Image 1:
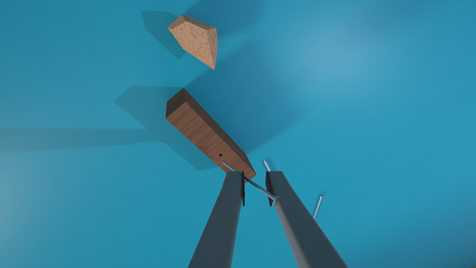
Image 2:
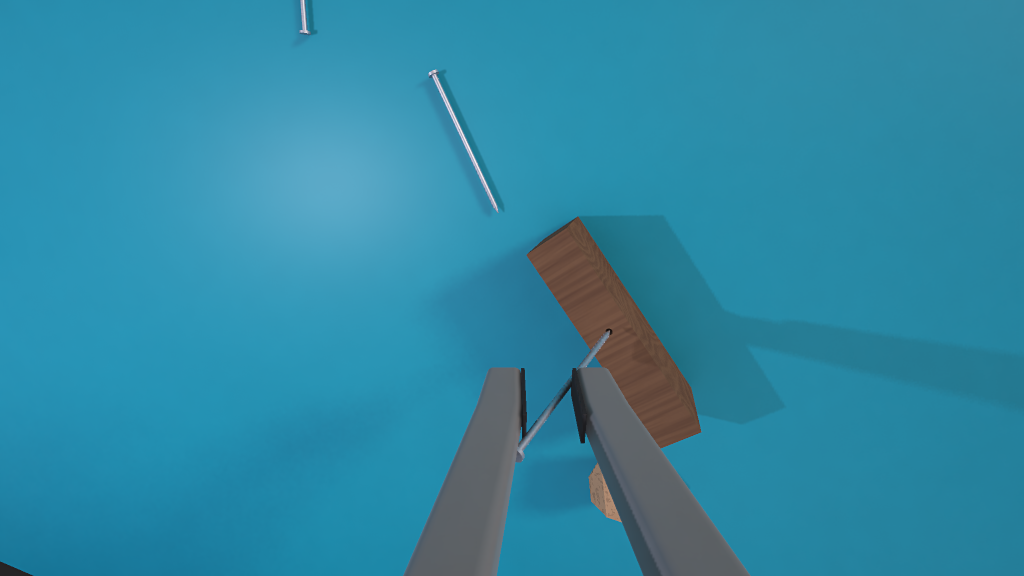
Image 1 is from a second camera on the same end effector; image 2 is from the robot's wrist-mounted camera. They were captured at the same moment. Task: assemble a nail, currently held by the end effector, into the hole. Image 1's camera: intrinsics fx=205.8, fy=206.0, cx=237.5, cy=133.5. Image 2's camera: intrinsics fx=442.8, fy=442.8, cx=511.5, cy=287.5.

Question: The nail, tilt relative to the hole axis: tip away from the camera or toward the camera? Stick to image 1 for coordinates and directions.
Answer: Away
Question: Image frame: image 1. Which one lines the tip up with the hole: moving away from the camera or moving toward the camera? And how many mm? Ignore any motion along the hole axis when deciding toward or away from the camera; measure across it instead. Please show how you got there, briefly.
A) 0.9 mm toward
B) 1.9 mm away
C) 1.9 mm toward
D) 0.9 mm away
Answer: Image 1: tip at [221, 160], hole at [220, 155]
Image 2: tip at [609, 330], hole at [609, 331]
Let g be the gap along the axis, d the offset away from image 1's camera, and s the offset to the right in image 1
s ≈ -0.8 mm
In image 1 it looks 4.0 mm out along the axis: 0.59 g + 0.81 d = 4.0
In image 2 it looks -0.4 mm out along the axis: 0.37 g - 0.88 d + 0.28 s = -0.4
Solving: g = 4.1 mm, d = 1.9 mm
So: C
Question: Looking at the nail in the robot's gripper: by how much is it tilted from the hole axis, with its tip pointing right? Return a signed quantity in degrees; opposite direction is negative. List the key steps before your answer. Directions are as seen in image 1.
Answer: Tip at [221, 160]
50 mm back along its center line: [265, 191]
If it were straight, that would be at [239, 215]
The difference has a component of 31.7 px right
At about 1.87 px/mm, that's 31.7 / 1.87 = 17.0 mm
Its tail end leans asin(17.0 / 50) = 20° that way, so its tip points left
So: -20
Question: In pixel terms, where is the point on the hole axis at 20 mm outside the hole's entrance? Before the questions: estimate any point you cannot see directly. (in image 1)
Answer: [226, 172]
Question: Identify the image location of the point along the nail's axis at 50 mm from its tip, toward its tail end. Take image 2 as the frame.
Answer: [535, 427]
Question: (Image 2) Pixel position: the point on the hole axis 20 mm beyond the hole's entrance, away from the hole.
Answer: [605, 356]
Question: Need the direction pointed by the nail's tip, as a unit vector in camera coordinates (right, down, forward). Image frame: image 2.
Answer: [0.54, -0.42, 0.73]
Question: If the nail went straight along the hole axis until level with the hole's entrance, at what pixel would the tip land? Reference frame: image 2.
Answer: [610, 326]
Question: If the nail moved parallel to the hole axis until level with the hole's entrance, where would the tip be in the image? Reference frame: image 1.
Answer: [220, 157]
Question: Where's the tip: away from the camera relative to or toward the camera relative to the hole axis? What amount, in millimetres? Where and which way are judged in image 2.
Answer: Toward, 2.1 mm
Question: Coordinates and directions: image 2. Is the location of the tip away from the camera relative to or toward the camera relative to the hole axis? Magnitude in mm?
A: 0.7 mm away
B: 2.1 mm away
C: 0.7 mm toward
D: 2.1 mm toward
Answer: D
